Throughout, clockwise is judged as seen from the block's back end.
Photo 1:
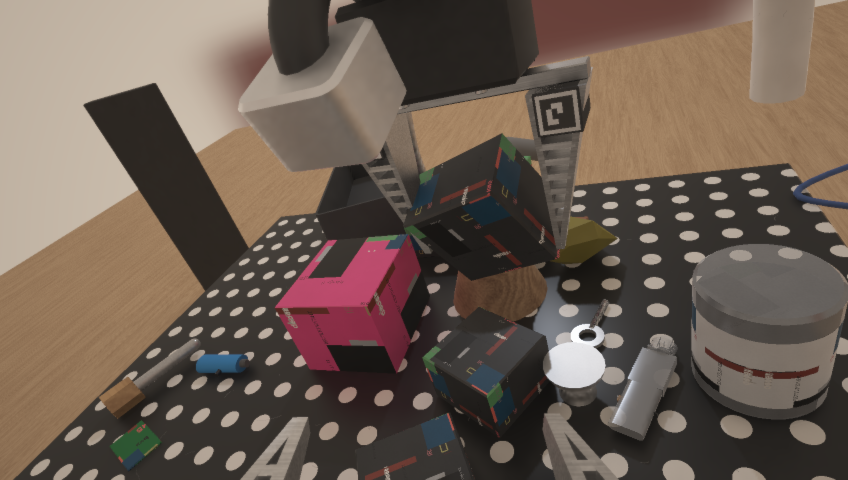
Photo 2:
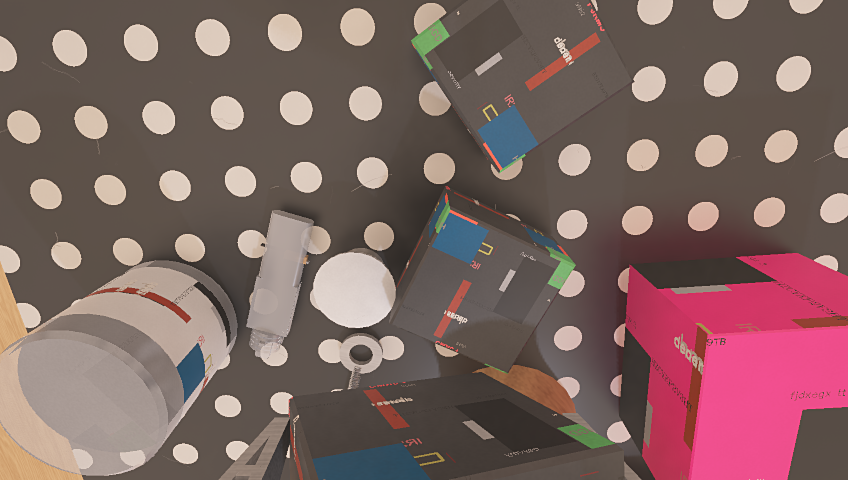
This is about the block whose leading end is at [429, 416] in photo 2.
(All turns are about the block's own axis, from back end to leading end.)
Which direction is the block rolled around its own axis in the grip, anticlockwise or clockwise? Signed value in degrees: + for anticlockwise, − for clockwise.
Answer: -21
